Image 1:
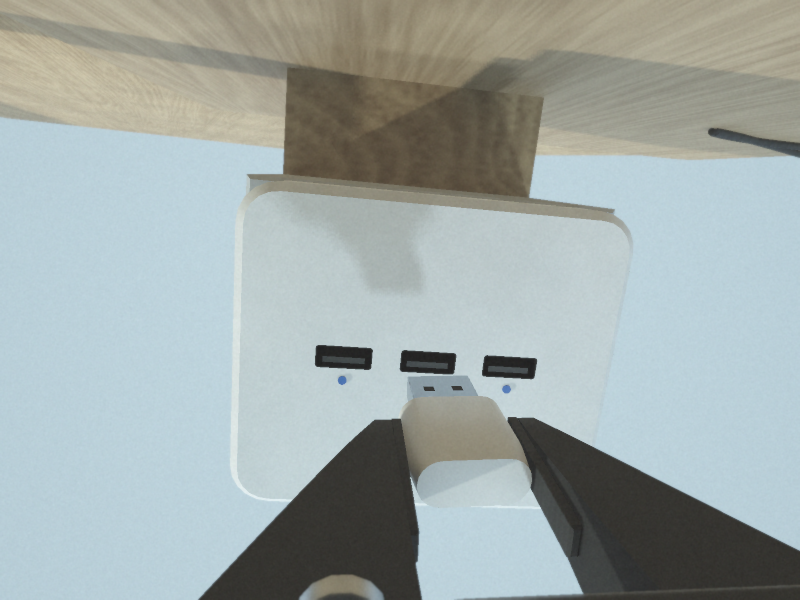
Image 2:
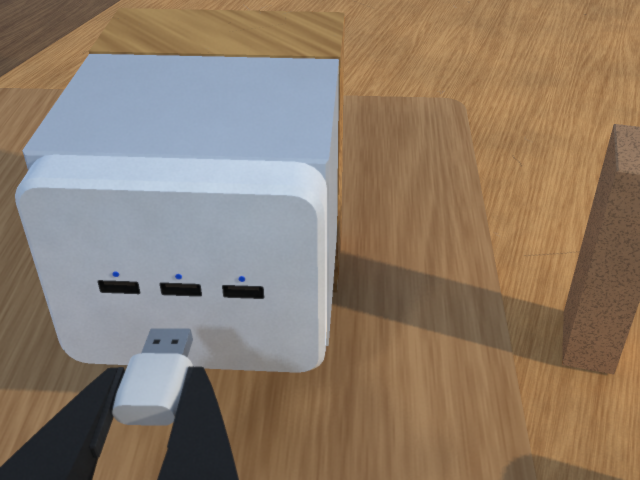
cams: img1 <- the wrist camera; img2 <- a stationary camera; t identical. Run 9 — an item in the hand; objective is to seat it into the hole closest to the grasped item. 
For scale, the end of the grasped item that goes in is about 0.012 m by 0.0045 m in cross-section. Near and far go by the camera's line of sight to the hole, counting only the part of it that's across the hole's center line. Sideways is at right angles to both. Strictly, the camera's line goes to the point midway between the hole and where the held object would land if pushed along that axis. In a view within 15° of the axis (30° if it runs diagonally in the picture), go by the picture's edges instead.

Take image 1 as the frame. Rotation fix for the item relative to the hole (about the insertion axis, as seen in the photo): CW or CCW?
CW
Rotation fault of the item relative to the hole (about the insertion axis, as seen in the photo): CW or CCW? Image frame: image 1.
CCW
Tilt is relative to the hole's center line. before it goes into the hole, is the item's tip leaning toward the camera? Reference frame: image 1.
yes
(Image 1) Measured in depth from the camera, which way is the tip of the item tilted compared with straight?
Toward the camera
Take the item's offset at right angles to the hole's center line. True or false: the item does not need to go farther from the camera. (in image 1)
False
